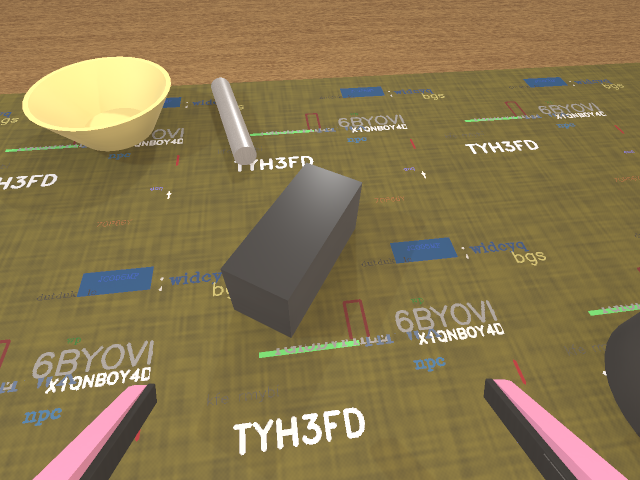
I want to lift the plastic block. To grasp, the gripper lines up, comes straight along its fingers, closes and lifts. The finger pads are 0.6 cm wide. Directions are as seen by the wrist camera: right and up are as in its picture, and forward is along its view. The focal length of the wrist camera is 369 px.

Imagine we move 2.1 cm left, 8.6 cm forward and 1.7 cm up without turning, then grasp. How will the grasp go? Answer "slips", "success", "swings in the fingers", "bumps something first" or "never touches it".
success
